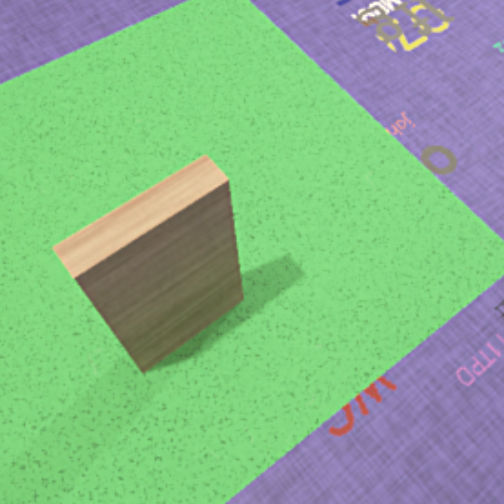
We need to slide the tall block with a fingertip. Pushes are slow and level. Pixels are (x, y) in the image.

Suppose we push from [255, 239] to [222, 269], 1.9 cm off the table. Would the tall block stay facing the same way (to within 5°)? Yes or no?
Yes
